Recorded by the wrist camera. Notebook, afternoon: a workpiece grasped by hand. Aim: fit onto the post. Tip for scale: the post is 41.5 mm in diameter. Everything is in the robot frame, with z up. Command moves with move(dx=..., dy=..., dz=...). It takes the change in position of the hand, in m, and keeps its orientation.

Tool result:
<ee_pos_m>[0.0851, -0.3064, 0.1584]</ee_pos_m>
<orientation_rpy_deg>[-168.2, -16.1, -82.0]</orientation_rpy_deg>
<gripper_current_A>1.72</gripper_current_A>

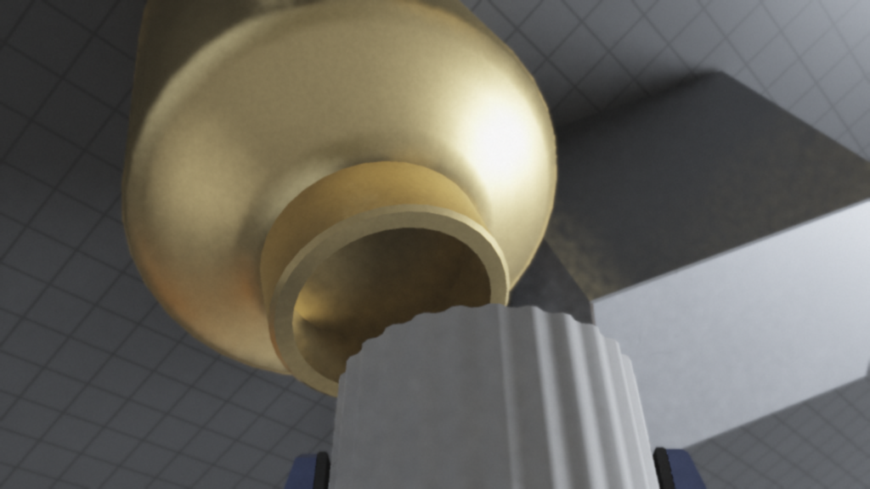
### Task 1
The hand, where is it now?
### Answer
[0.0851, -0.3064, 0.1584]
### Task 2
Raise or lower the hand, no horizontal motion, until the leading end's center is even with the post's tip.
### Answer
move(dx=0.0000, dy=0.0000, dz=-0.0144)
